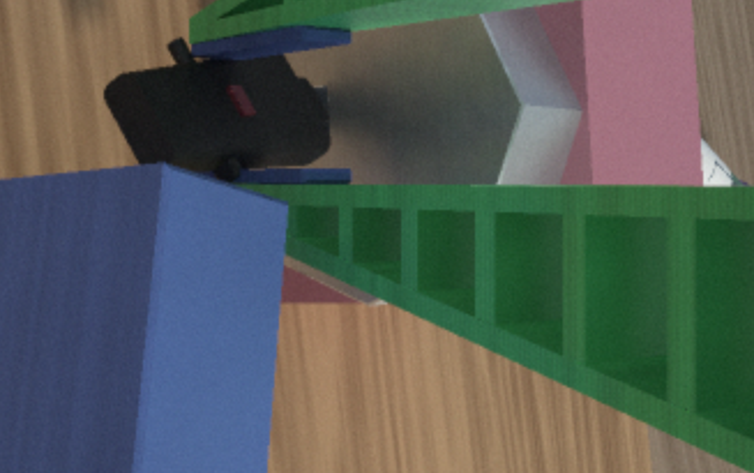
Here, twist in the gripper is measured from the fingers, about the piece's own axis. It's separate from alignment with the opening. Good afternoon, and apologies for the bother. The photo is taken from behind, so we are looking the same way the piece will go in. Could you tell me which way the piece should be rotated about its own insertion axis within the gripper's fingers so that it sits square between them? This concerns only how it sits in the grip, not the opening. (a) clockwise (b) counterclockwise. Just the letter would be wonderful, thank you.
a
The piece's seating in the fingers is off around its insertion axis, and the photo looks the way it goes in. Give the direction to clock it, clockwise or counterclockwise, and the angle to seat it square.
clockwise, 30°
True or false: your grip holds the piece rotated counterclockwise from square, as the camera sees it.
True
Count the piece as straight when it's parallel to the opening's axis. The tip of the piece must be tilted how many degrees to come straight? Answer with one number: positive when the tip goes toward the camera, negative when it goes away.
+12°
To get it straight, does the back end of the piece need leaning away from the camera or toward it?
Away from the camera
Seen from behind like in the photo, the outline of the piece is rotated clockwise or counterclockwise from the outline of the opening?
counterclockwise
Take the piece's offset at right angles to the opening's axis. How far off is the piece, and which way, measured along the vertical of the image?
1.7 mm toward the top
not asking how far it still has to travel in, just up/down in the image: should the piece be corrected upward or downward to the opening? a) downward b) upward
a
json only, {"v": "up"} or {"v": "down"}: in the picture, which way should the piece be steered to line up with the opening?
{"v": "down"}
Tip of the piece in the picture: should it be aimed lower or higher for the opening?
lower
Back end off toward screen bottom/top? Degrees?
Toward screen bottom, 5°
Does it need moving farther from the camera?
Yes.
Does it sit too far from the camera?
No.
